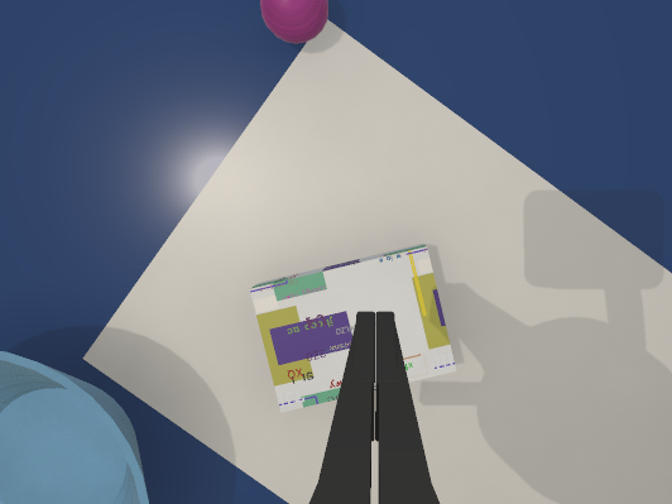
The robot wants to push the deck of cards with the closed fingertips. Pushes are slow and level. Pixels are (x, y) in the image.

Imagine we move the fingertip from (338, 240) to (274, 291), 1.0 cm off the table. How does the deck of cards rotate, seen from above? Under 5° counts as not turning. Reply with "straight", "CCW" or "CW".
CCW
